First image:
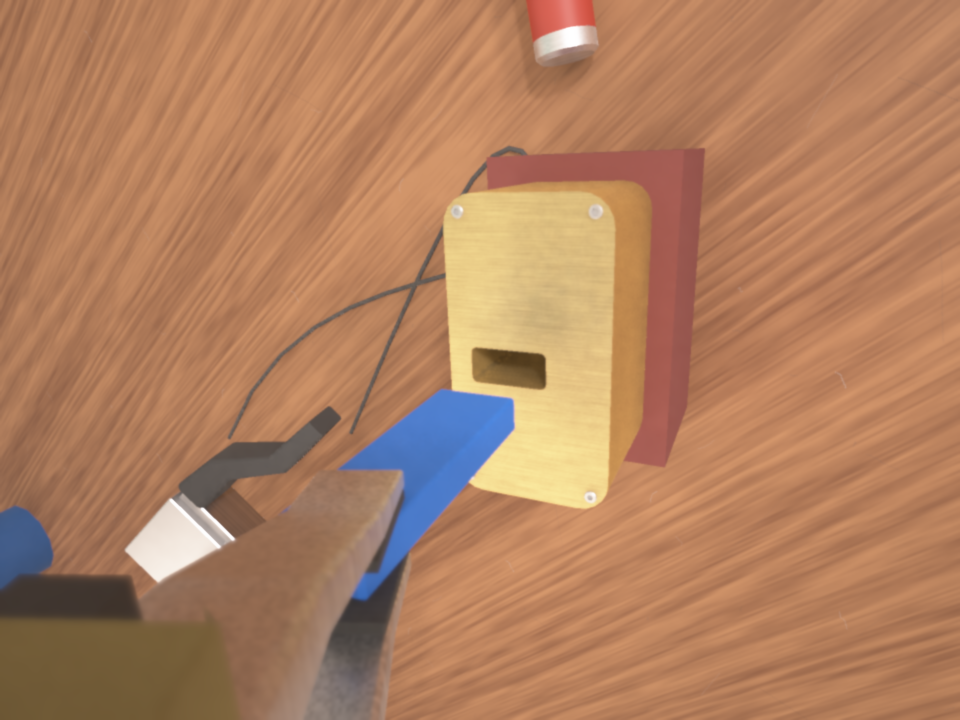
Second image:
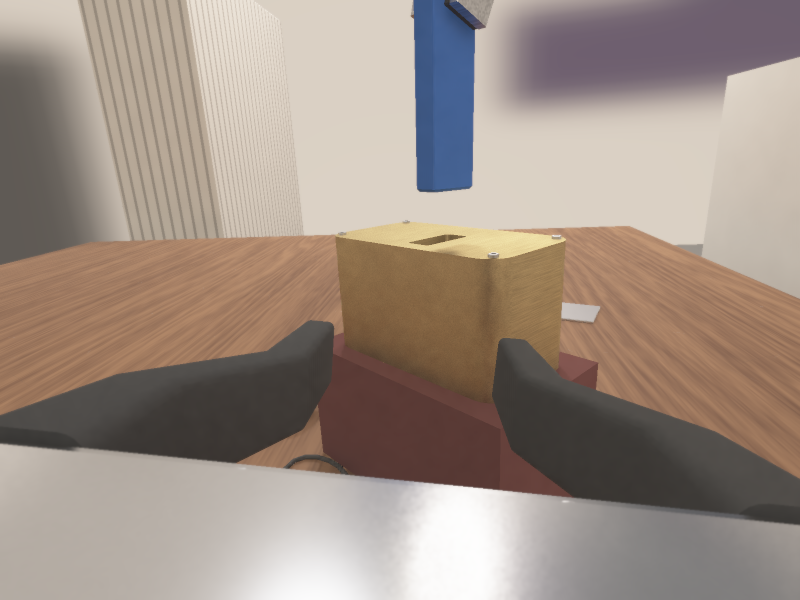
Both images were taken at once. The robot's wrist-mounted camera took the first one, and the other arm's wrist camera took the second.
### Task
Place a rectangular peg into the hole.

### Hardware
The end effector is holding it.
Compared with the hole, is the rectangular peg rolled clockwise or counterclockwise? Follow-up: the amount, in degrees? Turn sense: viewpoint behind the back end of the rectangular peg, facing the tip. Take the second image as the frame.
0°
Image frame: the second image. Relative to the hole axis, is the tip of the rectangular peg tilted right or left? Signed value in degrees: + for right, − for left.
-1
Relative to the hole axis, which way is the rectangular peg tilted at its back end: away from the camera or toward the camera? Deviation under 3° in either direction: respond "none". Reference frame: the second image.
none
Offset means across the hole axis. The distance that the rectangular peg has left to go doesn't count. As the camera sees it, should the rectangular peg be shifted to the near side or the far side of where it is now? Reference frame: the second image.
the far side
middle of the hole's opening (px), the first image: (508, 368)
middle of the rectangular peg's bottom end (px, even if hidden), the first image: (477, 408)
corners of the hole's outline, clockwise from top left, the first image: (470, 346), (546, 353), (546, 390), (472, 381)
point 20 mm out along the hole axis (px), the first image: (482, 389)
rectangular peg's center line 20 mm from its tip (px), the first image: (448, 436)
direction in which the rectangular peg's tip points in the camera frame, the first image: [0.40, -0.31, 0.86]
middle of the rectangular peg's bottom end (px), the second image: (445, 190)
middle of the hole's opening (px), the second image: (438, 239)
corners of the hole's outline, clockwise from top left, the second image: (407, 242), (447, 233), (468, 236), (427, 245)
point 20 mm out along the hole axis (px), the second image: (437, 192)
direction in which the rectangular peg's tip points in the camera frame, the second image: [0.03, 0.95, 0.30]
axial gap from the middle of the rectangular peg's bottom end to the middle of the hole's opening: 21.3 mm
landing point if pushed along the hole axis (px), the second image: (446, 241)
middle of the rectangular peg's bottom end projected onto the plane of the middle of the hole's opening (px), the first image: (505, 384)
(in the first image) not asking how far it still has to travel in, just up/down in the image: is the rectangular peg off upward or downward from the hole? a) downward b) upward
a
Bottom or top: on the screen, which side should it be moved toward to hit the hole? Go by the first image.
top
